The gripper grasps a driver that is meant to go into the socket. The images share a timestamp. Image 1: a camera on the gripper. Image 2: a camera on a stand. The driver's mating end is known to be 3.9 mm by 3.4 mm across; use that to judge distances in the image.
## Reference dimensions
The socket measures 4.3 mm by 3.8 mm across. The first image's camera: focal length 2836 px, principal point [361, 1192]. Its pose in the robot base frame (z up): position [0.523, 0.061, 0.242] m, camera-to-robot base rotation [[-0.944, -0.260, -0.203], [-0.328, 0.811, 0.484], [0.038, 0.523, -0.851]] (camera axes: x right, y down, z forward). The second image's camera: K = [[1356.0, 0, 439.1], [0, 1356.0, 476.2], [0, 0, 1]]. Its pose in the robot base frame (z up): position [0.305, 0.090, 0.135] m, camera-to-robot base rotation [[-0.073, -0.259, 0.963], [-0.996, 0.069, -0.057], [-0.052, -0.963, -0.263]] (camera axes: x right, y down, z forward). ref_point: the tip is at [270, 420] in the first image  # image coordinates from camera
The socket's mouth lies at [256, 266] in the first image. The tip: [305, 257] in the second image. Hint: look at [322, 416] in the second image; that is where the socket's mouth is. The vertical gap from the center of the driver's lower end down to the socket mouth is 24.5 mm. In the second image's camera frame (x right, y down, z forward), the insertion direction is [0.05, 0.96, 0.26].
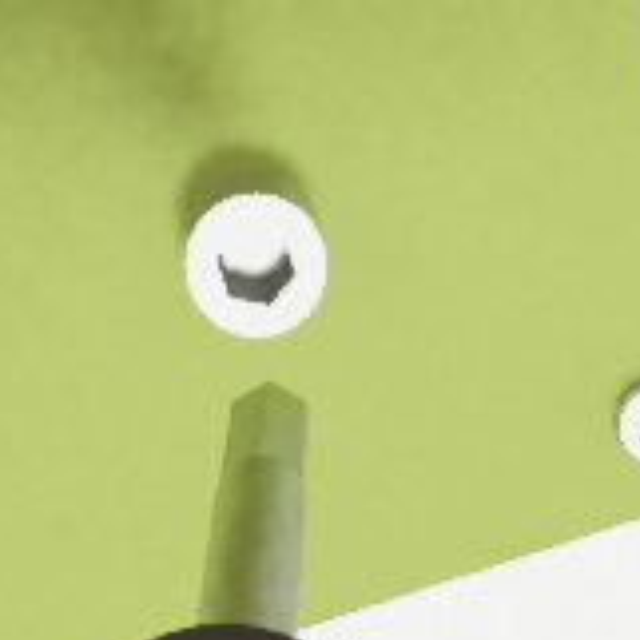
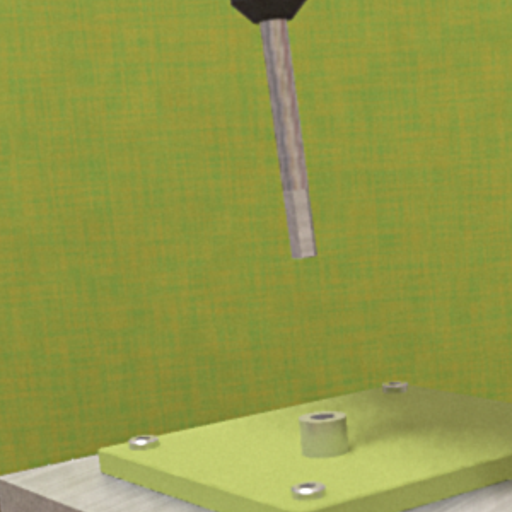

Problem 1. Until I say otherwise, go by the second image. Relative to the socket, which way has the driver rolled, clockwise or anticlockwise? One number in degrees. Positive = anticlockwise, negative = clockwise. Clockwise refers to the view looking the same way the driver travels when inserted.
-18.1
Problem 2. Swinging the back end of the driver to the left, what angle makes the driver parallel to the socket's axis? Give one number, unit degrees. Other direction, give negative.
-3.3
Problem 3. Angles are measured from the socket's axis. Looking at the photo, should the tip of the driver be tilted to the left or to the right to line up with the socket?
To the left.
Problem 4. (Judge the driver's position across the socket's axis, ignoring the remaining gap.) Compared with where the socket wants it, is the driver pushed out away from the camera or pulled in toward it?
Pulled in
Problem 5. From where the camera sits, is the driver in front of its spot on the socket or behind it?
in front
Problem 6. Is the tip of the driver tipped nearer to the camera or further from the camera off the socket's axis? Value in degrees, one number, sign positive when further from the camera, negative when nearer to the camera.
-2.0
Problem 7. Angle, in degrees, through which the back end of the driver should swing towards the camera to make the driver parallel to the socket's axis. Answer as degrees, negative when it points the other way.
2.0
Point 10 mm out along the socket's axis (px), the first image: [257, 316]
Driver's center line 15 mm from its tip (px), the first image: [256, 544]
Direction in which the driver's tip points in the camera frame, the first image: [0.01, -0.56, 0.83]
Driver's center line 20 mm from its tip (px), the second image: [286, 120]
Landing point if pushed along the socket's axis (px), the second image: [317, 418]
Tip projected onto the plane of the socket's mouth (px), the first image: [265, 284]
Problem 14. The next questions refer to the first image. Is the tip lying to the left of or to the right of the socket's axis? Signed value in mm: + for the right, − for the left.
0.5
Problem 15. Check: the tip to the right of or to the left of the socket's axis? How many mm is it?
0.5 mm right
